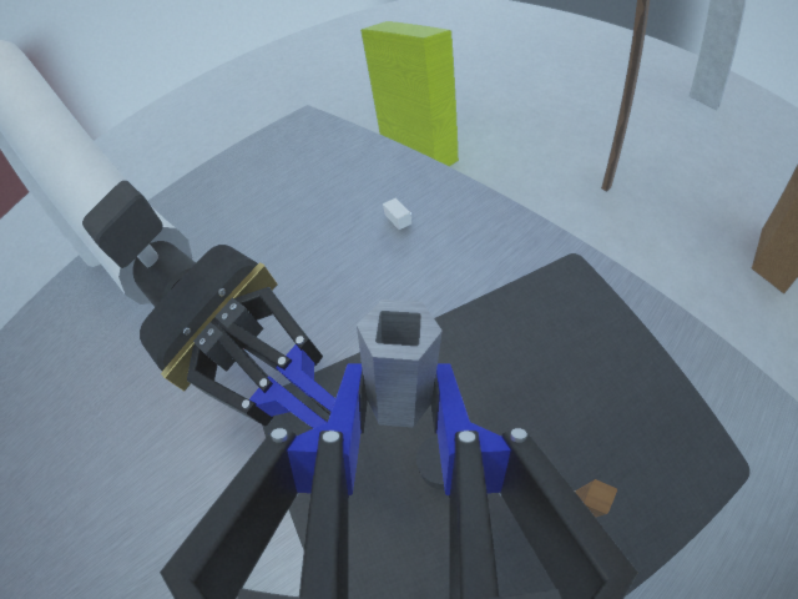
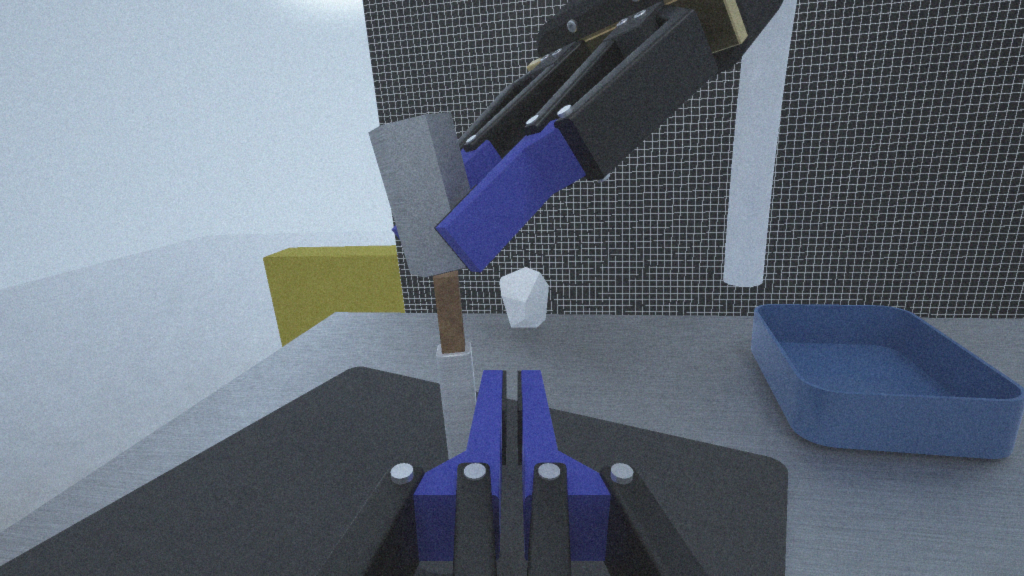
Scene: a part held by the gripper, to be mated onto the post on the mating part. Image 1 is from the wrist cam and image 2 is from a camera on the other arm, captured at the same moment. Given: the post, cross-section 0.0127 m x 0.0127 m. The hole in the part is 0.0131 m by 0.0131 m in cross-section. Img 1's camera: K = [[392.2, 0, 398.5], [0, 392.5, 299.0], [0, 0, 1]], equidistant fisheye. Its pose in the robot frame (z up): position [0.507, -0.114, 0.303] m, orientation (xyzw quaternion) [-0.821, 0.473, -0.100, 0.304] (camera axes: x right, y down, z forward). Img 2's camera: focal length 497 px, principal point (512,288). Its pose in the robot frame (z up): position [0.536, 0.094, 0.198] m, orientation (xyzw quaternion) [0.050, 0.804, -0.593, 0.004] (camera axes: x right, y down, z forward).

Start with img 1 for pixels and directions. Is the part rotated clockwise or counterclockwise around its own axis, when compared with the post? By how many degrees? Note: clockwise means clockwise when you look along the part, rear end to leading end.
28° counterclockwise
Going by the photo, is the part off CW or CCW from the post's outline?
It's off 28° CCW.
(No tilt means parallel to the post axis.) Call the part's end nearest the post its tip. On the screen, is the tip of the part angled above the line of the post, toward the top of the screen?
No
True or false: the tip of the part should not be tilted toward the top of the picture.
False
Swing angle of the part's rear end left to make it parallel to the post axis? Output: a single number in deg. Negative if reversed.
7
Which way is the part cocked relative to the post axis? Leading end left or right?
Left
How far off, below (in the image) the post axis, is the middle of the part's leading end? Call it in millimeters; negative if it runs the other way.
-43.8
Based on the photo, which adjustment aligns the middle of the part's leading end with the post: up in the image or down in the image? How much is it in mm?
43.8 mm down
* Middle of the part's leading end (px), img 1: (398,400)
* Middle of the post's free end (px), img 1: (601,496)
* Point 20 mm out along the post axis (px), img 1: (617,488)
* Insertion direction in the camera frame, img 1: [0.12, 0.59, 0.80]
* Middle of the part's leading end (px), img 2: (448,265)
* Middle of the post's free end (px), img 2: (445,274)
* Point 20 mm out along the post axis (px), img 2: (441,237)
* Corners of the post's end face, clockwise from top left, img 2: (434,272), (458,270), (457,276), (432,278)
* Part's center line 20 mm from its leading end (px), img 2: (432,206)
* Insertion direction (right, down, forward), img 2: [0.07, 0.95, 0.30]
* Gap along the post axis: 28.6 mm
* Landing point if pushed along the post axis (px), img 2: (457,344)
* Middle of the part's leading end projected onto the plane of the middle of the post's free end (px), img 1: (406,423)
